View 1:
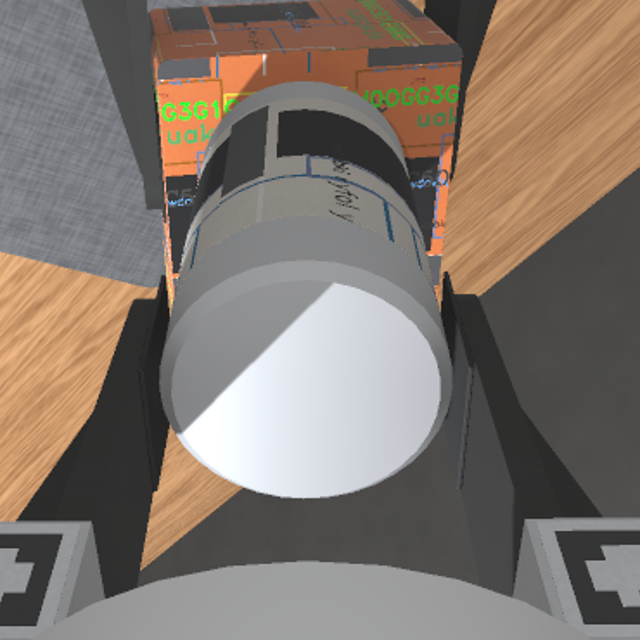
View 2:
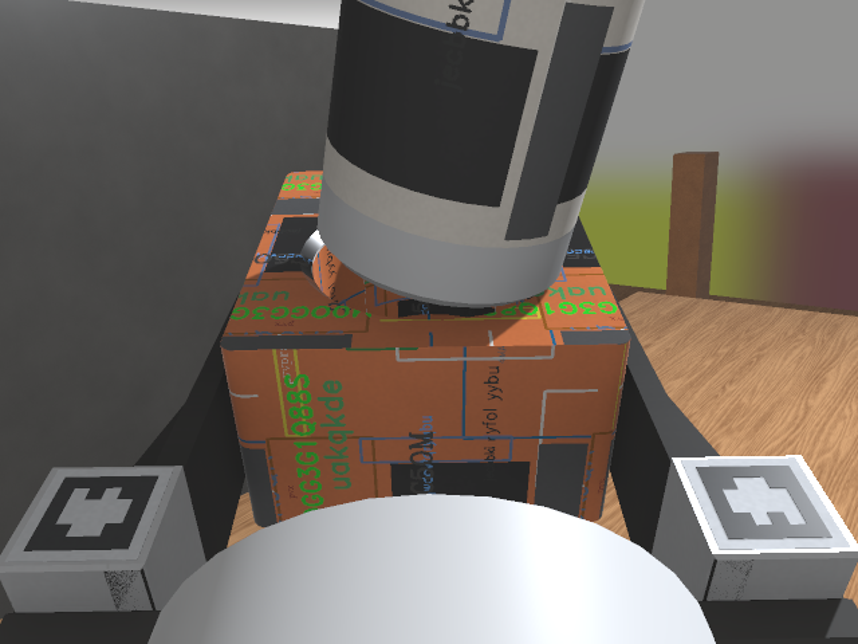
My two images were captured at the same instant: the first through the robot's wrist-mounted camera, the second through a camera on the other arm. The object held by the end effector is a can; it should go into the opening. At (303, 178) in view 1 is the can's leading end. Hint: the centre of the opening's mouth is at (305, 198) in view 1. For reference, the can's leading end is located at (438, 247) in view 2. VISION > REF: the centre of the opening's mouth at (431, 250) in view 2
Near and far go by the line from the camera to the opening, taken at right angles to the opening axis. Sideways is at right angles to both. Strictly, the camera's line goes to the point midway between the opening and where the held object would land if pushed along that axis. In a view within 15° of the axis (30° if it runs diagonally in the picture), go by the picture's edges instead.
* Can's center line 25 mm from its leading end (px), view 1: (303, 231)
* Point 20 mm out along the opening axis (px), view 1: (324, 239)
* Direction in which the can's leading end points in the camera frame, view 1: [0.02, -0.57, 0.82]
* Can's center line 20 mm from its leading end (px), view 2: (461, 139)
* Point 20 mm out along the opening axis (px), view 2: (430, 146)
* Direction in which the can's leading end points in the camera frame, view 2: [-0.18, 0.83, 0.53]
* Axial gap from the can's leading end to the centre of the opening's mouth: 3.8 mm
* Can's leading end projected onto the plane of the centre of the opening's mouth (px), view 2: (438, 266)
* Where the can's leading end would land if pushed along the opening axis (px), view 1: (299, 171)
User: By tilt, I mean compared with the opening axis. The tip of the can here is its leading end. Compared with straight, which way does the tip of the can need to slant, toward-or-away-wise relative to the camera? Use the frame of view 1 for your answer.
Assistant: Toward the camera
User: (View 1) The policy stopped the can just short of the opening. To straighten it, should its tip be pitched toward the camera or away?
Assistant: Its tip should be pitched toward the camera.
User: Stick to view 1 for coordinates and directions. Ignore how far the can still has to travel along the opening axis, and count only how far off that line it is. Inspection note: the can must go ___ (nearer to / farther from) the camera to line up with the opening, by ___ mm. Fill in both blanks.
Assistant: Farther from, 6.4 mm
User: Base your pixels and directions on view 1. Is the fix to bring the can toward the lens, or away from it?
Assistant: Away from the lens, 6.4 mm.
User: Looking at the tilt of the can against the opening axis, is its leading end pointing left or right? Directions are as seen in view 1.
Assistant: Right
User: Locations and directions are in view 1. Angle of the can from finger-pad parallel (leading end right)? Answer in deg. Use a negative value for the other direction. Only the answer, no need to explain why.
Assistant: 0.0
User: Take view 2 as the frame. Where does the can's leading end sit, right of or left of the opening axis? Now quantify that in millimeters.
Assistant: 1.4 mm right
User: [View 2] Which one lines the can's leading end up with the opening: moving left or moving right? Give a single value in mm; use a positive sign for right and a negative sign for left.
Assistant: -1.4
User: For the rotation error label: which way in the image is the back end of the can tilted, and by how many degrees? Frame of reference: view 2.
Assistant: Right, 10.8°
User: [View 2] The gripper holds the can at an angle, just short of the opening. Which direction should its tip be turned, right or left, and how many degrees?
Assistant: Right, 10.8 degrees
